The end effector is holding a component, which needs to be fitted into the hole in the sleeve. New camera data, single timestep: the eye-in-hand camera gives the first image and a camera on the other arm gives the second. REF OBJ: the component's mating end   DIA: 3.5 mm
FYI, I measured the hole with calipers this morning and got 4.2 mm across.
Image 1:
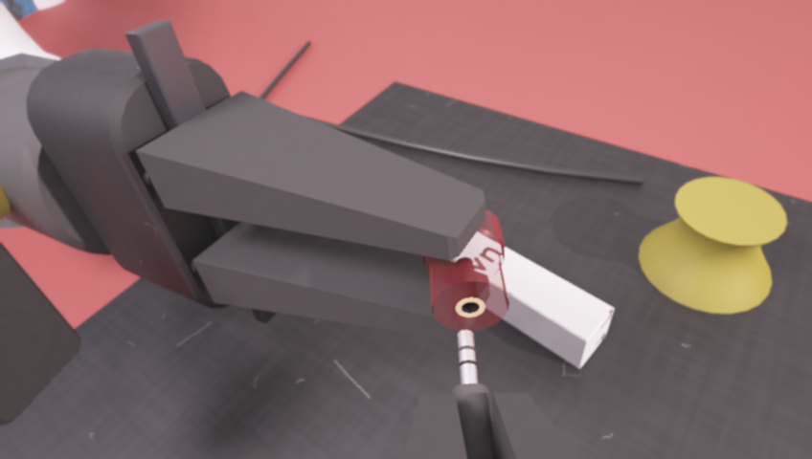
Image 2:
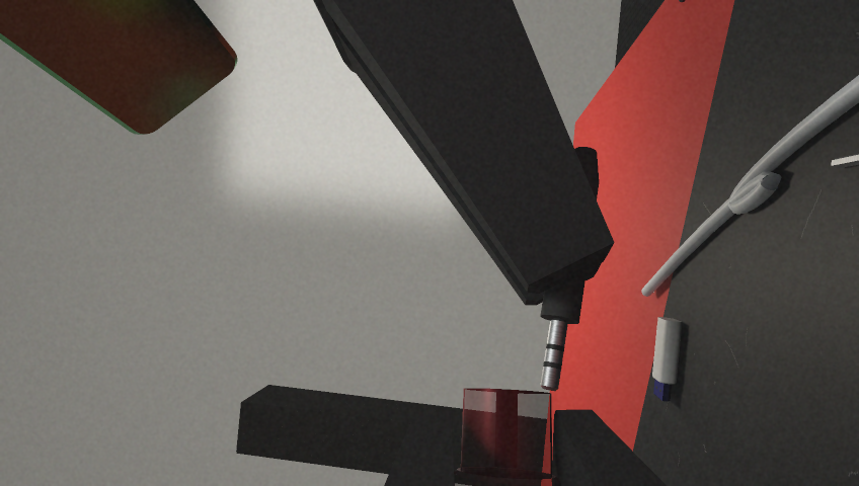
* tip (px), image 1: (465, 332)
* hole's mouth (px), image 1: (470, 307)
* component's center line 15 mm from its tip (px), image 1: (470, 394)
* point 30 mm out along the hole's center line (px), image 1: (487, 436)
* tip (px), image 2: (548, 389)
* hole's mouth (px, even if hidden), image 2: (507, 391)
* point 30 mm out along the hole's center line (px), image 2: (509, 246)
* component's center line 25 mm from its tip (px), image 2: (567, 267)
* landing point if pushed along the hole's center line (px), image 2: (548, 393)
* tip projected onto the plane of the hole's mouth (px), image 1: (464, 329)
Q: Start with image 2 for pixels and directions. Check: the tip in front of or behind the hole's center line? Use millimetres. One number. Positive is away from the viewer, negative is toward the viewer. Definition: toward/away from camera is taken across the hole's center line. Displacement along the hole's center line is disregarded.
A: -0.5
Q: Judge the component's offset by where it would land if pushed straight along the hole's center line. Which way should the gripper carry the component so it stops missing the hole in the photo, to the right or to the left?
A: It should carry it to the left.
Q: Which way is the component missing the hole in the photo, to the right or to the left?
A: It's missing it to the right.
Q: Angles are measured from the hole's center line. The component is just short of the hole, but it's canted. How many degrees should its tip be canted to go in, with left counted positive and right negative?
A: -9°
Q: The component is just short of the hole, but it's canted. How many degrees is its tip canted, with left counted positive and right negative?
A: +9°
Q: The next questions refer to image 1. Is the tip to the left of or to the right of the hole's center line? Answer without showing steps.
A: left
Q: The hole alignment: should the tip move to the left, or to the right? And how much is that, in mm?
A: right, 1.9 mm
